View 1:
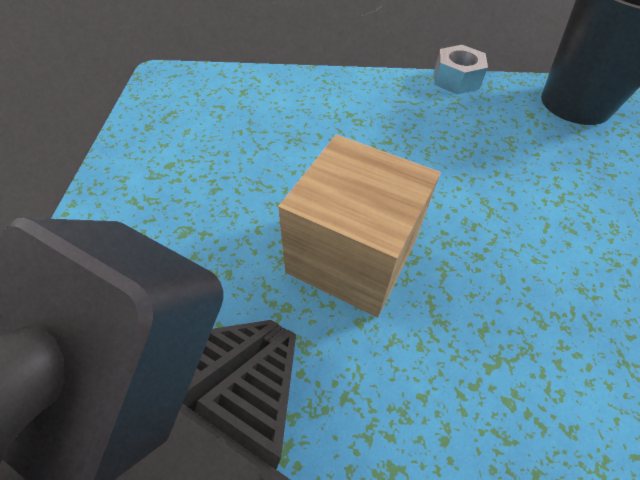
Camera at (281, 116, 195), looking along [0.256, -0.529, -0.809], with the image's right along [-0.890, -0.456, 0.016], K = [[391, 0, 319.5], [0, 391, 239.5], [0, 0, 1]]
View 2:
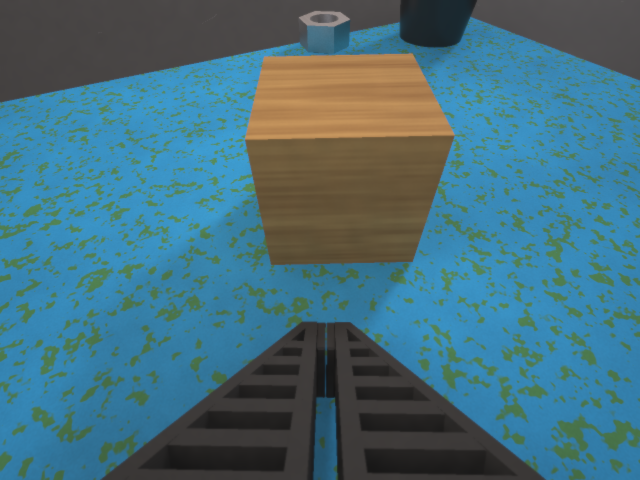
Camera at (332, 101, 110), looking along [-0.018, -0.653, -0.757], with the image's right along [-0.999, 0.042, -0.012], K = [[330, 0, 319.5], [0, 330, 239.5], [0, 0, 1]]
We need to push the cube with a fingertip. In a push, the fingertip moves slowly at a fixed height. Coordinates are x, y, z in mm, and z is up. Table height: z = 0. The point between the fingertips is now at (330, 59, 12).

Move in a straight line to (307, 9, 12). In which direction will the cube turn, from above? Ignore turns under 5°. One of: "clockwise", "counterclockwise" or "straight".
counterclockwise
